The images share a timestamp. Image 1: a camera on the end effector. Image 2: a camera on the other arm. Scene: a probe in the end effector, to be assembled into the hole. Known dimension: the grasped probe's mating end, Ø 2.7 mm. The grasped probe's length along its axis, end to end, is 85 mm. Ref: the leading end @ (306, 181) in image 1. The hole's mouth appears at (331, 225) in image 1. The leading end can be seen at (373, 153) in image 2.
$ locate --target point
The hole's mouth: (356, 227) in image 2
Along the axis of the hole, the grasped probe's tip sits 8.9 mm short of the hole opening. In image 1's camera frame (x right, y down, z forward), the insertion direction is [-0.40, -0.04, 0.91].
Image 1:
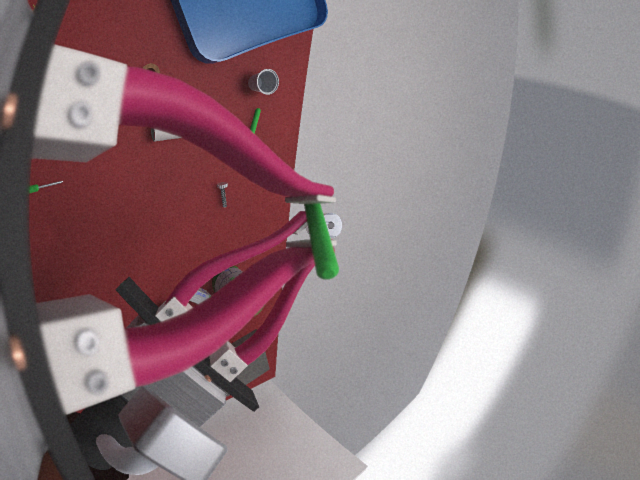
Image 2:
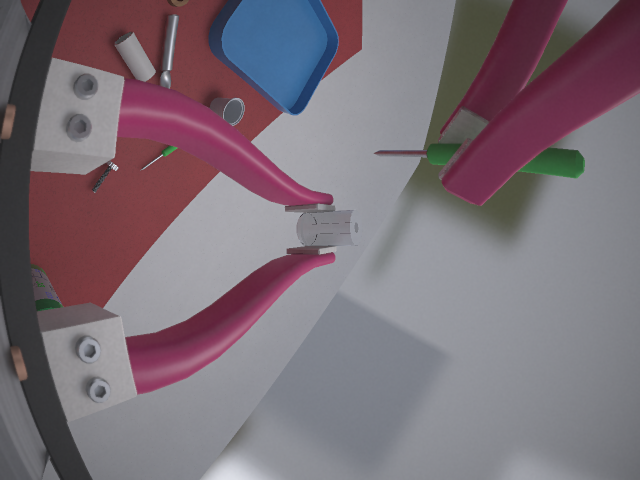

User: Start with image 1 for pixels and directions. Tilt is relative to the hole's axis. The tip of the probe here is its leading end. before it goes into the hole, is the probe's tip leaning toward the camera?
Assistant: no
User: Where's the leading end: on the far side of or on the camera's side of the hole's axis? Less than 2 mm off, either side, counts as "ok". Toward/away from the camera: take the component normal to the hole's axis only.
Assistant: Camera's side
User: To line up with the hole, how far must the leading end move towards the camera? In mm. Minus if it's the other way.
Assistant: -15.2
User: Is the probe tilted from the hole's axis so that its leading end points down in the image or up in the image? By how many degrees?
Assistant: 26° up
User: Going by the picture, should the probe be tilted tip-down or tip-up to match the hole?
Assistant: tip-down
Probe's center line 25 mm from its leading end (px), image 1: (310, 198)
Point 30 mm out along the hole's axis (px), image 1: (355, 225)
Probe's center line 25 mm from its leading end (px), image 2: (419, 153)
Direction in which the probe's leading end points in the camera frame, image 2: [-0.54, -0.20, 0.82]
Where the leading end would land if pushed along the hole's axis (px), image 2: (354, 155)
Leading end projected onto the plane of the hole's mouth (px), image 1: (301, 183)
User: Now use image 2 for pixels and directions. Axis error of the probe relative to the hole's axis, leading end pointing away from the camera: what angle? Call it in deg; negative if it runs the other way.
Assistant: +31
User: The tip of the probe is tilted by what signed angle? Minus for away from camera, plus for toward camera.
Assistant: -31°
